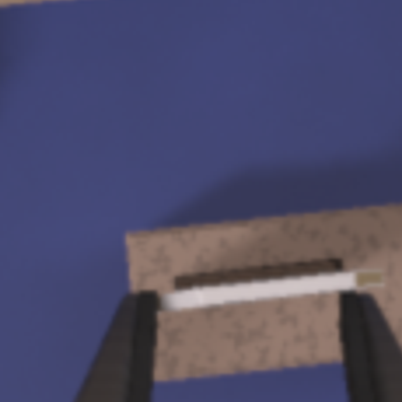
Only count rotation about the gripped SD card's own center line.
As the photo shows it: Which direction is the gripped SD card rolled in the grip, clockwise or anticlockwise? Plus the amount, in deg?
Anticlockwise, 7°
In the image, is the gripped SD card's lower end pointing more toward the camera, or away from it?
Away
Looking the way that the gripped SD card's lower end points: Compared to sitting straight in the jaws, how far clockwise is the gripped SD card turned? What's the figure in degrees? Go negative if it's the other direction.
-7
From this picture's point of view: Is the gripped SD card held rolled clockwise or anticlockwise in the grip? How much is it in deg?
Anticlockwise, 7°
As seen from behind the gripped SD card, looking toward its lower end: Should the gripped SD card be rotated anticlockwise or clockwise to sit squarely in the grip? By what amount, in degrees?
Clockwise, 7°
